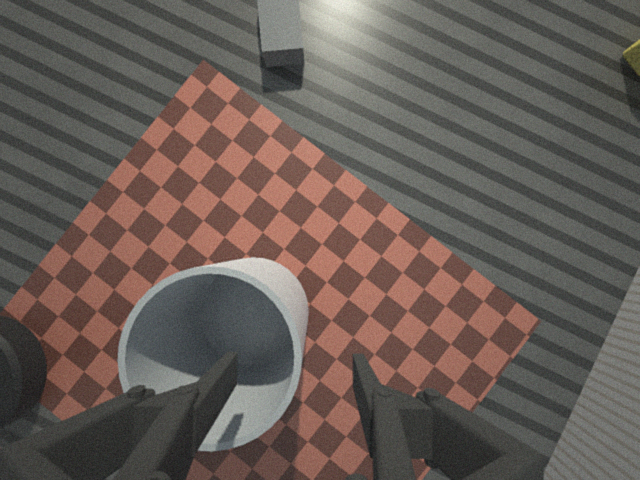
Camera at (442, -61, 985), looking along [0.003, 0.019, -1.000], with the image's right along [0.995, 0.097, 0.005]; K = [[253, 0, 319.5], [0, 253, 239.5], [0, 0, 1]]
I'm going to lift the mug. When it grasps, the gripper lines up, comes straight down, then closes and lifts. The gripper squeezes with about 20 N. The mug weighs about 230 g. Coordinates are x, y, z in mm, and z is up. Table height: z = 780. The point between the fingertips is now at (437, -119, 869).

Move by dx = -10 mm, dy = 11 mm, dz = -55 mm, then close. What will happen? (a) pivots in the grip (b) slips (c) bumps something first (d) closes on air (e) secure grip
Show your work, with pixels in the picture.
Open fingertips: (250, 311) and (328, 312)
Their height above the table: 35 mm
Way in: clear.
The fingers overlap it by 48 mm from their tips.
Width at the pads: 8 mm
Once gripped, the pads press on it about 5° from head-on.
Weight: about 230 g
Center of mass: (235, 332), 46 mm horizontally from the middle of where it's gripped
The pads can hold that.
Answer: e

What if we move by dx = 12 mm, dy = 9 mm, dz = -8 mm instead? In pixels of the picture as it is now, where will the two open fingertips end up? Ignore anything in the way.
(268, 344) and (376, 345)

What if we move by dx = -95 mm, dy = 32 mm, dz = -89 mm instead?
(159, 263) and (224, 264)

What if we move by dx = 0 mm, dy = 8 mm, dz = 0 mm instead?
(240, 351) and (354, 352)

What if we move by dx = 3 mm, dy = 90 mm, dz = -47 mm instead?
(280, 193) and (361, 194)

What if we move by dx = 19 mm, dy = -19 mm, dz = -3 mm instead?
(276, 411) and (389, 412)

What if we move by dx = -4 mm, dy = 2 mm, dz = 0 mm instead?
(228, 364) and (343, 365)

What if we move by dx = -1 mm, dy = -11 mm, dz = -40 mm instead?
(255, 355) and (341, 356)

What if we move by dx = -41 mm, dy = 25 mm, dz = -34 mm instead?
(190, 291) and (279, 292)
